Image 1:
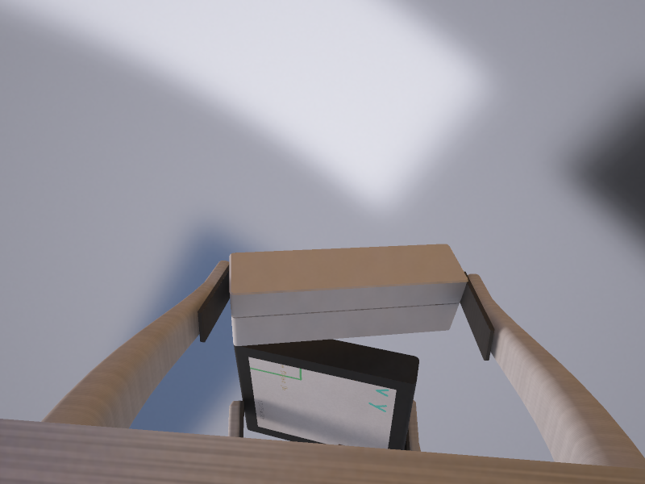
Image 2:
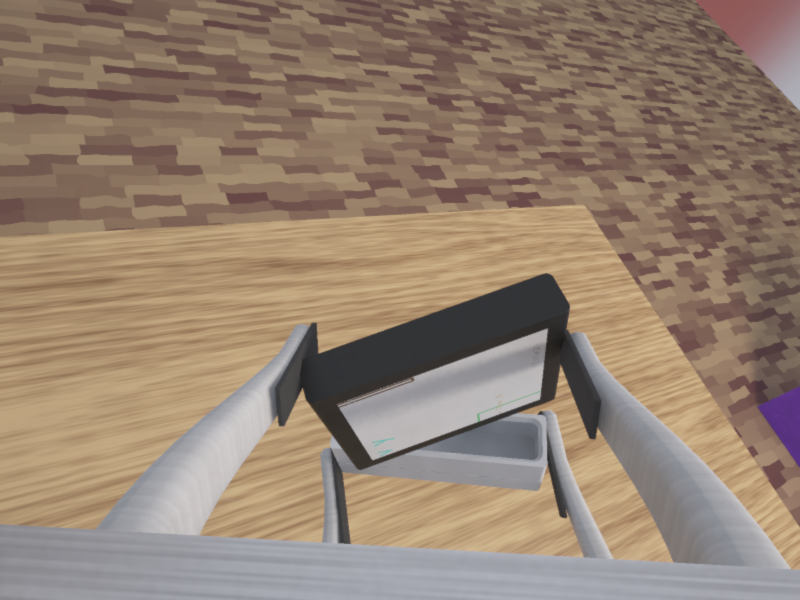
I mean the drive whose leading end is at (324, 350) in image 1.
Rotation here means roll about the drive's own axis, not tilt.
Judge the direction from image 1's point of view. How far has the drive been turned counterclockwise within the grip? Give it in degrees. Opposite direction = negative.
-21
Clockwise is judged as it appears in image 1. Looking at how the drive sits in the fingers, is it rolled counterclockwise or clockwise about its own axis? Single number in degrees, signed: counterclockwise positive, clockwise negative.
-21
